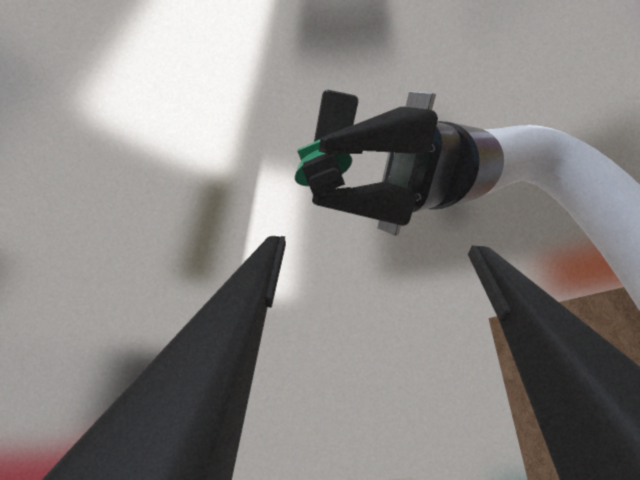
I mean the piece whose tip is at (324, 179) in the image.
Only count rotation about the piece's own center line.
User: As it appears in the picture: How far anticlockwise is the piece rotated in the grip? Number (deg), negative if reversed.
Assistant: 29
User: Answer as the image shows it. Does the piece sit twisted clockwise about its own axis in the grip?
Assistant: no
